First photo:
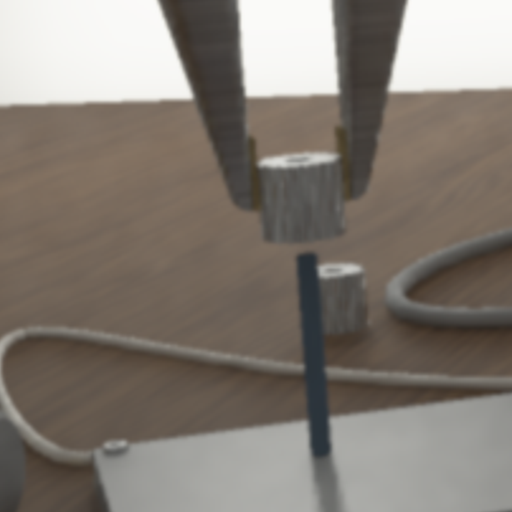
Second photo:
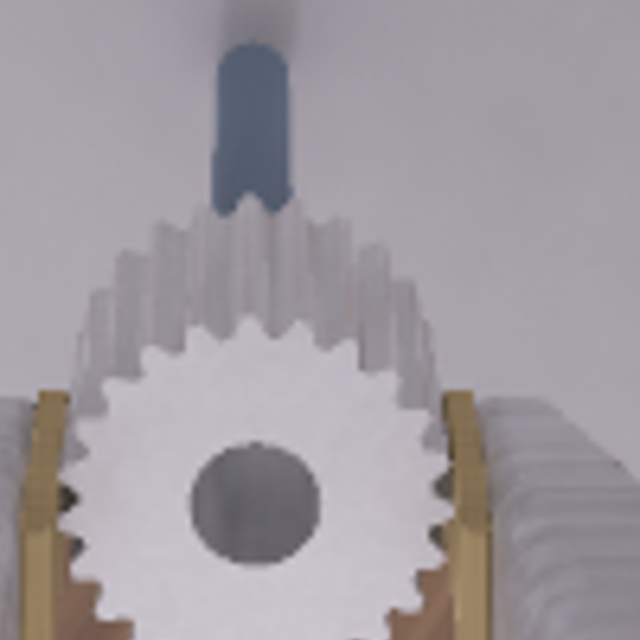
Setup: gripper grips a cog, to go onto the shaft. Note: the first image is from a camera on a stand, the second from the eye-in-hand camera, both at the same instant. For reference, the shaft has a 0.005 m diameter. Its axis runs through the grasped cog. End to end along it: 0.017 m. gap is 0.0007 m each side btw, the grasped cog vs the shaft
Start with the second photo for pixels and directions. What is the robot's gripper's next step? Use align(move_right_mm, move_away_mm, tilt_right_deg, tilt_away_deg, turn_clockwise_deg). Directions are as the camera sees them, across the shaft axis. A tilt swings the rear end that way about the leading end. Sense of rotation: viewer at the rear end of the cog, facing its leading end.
align(-0.2, -0.2, 0, 0, 0)
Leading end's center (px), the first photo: [304, 236]
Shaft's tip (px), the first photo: [306, 254]
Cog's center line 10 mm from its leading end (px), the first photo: [300, 192]
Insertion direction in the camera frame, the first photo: [0.07, 1.00, 0.06]
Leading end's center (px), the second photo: [255, 365]
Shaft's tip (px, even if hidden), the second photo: [251, 332]
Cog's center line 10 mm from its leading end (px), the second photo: [255, 442]
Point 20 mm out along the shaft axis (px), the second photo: [251, 487]
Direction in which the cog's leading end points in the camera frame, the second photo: [0.00, -0.19, 0.98]
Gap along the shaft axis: 4.2 mm
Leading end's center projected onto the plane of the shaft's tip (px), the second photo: [255, 336]
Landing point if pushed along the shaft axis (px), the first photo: [305, 254]
